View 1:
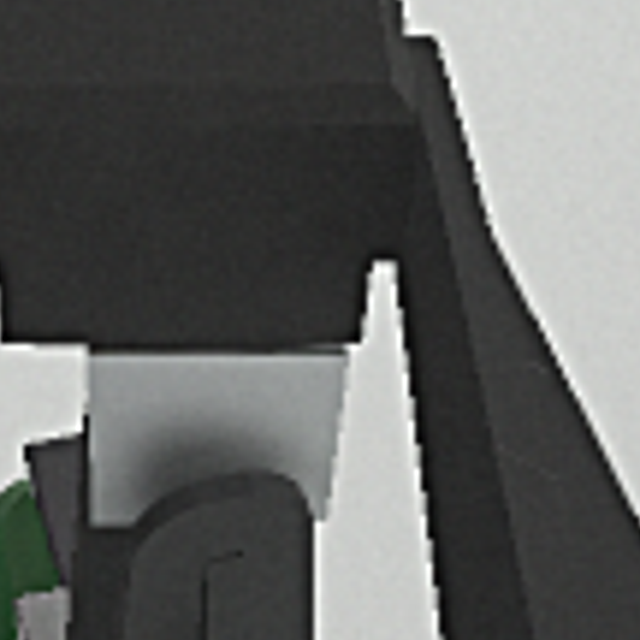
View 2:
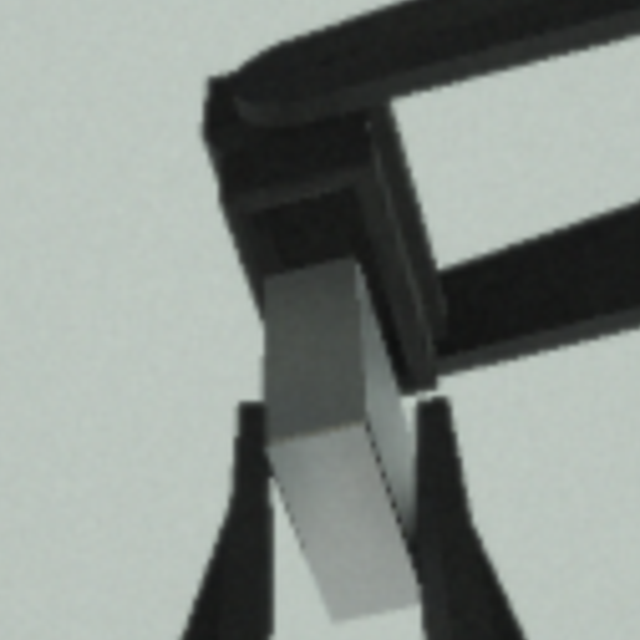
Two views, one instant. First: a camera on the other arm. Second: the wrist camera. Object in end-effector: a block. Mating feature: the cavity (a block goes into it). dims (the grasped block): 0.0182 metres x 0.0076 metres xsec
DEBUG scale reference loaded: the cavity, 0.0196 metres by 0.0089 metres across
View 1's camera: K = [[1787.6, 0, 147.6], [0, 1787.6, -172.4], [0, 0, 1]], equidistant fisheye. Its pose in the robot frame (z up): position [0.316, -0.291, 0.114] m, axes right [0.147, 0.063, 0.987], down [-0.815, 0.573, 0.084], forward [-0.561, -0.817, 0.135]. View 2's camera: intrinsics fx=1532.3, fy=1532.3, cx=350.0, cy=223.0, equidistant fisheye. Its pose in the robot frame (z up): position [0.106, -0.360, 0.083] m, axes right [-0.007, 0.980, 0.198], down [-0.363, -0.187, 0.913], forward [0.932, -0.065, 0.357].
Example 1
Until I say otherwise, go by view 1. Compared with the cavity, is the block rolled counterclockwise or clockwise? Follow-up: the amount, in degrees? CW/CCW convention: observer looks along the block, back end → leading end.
0.0 degrees

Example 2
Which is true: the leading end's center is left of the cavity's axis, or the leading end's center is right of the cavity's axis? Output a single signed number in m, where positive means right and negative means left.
0.0026

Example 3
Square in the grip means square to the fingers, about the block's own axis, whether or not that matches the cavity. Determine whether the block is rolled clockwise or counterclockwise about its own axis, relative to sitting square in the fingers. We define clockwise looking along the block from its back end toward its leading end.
Counterclockwise

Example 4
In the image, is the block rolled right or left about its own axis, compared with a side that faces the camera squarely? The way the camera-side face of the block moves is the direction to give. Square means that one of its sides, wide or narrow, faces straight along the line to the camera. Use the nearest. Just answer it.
Right
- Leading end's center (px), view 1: (216, 312)
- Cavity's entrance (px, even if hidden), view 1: (180, 274)
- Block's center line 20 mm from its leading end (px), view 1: (209, 470)
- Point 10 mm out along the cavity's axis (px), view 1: (178, 363)
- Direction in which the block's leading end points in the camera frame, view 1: [0.00, -0.82, -0.58]
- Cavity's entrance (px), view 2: (332, 300)
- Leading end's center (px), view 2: (339, 354)
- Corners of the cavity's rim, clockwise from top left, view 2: (249, 216), (354, 190), (410, 378), (313, 401)
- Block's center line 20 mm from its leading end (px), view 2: (347, 510)
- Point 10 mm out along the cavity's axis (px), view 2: (336, 368)
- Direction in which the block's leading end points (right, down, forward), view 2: [-0.03, -0.50, 0.87]
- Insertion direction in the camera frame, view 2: [-0.04, -0.49, 0.87]
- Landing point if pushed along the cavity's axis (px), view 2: (338, 325)
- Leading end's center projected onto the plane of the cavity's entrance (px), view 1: (218, 272)
